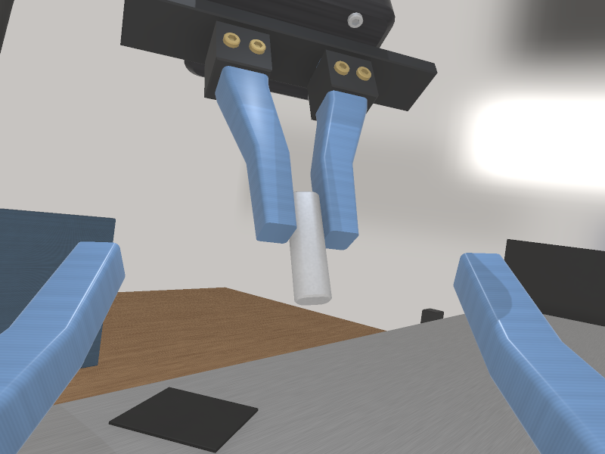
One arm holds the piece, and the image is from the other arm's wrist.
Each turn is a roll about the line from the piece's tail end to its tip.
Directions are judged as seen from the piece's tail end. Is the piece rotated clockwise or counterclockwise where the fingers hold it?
Clockwise
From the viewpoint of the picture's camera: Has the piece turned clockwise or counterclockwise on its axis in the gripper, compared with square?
Counterclockwise
